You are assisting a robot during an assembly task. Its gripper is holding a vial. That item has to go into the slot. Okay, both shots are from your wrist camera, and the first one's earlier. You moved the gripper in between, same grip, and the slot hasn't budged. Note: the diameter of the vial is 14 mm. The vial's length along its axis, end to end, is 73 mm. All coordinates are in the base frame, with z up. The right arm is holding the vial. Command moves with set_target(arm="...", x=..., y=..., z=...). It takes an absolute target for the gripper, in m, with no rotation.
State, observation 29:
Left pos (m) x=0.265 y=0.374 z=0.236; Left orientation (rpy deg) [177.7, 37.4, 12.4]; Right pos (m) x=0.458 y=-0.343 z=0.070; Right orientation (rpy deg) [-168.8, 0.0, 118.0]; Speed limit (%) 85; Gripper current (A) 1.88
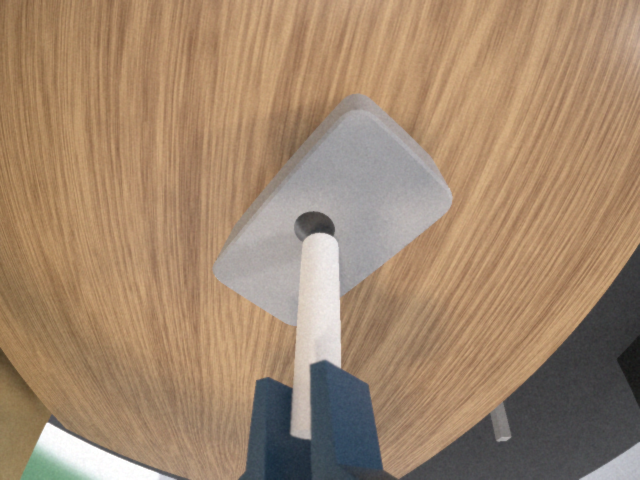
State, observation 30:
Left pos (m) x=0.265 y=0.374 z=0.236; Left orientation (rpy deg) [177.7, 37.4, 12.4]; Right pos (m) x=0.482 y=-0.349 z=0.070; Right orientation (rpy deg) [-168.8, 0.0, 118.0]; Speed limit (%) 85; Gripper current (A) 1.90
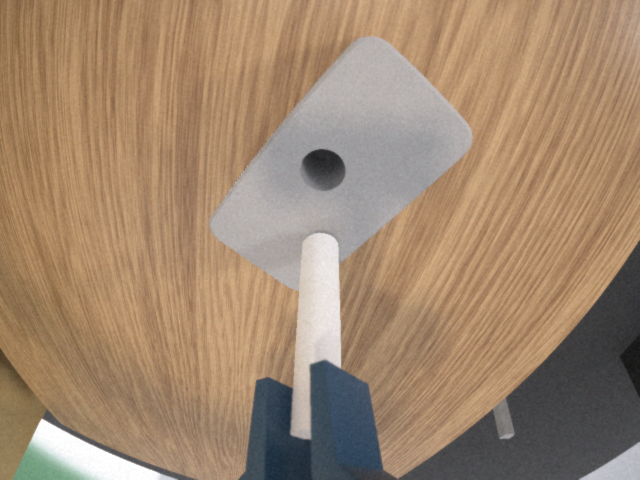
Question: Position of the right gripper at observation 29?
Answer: x=0.458 y=-0.343 z=0.070
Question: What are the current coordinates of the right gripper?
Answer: x=0.482 y=-0.349 z=0.070
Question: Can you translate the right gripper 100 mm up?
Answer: set_target(arm="right", x=0.482, y=-0.349, z=0.170)
